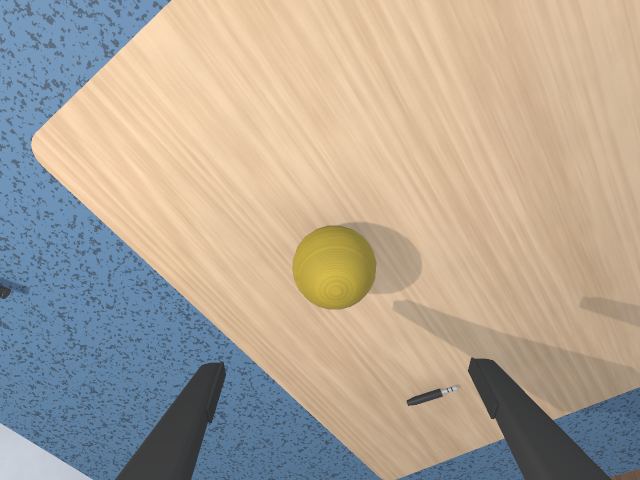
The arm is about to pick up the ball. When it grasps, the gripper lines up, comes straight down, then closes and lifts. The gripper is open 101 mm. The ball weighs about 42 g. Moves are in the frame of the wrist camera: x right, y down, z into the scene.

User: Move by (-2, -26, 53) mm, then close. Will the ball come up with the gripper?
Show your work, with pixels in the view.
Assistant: Open fingertips: (247, 287) and (425, 284)
Their height above the table: 43 mm
Way in: clear.
The fingers overlap it by 8 mm from their tips.
They meet a corner or a slope.
That's too steep for friction to hold.
Answer: No.
